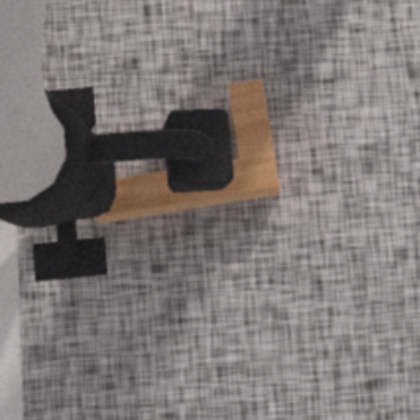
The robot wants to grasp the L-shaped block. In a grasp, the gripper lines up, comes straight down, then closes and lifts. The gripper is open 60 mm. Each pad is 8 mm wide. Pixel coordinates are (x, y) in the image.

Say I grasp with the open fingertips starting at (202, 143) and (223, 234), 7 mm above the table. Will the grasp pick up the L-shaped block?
Yes
